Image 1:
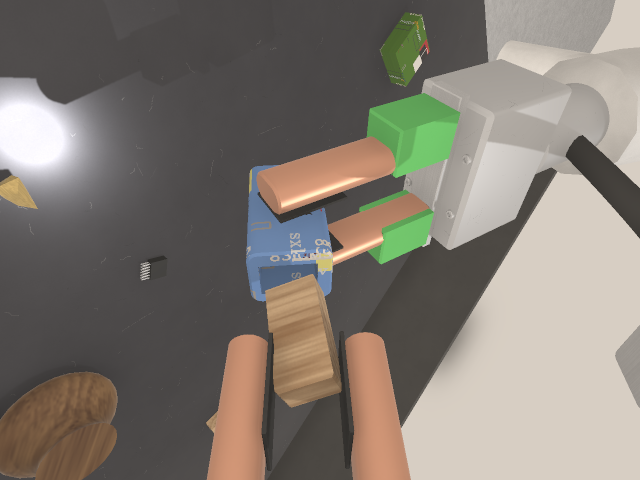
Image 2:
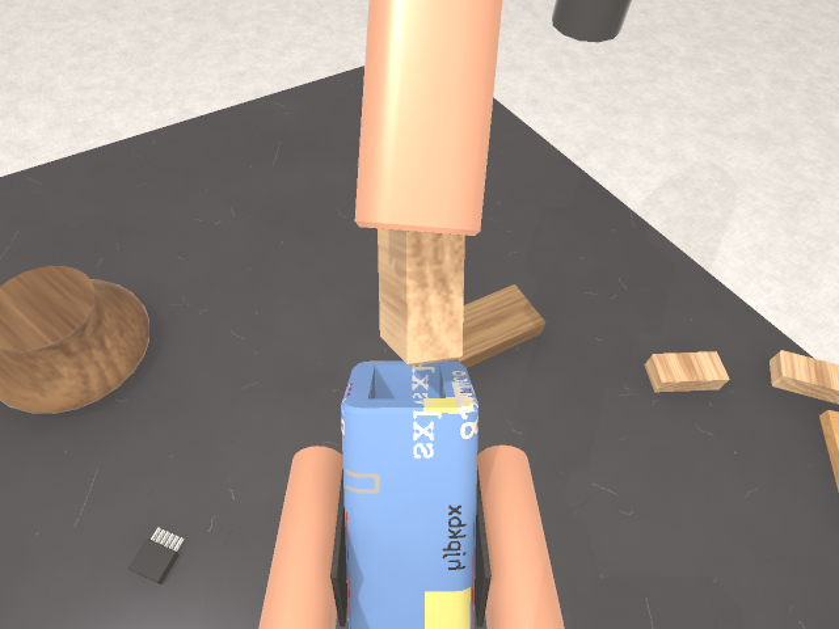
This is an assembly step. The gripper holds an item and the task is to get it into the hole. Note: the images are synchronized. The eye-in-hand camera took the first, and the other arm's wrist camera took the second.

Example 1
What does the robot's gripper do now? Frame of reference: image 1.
Tilt the item's rear end 4 degrees left, pivoting on its tip. Roll it 20 degrees clockwise, as seen from its rear end. Move the item 2 mm left and 3 mm away from the camera. Then slide it straight in.
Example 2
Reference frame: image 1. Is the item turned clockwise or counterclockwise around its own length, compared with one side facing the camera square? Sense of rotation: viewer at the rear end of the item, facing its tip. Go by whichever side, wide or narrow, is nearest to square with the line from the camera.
Counterclockwise
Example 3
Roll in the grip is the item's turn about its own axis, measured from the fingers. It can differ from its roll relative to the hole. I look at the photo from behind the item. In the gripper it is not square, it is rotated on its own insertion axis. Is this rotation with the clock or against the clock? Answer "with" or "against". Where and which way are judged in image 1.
against
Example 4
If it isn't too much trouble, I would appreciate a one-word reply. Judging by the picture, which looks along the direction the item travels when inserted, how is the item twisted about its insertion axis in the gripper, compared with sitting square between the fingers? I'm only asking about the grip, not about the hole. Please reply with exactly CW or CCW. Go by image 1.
CCW
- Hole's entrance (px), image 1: (288, 279)
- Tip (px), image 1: (294, 290)
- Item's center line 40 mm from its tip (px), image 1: (310, 388)
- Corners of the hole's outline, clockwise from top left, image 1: (258, 266), (318, 263), (317, 290), (261, 294)
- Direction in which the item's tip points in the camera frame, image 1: [-0.15, -0.67, 0.72]
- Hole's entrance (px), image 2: (407, 380)
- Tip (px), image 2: (418, 349)
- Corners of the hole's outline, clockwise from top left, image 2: (374, 365), (439, 364), (446, 398), (368, 398)
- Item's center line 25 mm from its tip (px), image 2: (418, 239)
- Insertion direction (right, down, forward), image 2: [0.01, 0.98, 0.21]
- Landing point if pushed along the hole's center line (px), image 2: (419, 383)
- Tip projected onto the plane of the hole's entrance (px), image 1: (293, 274)
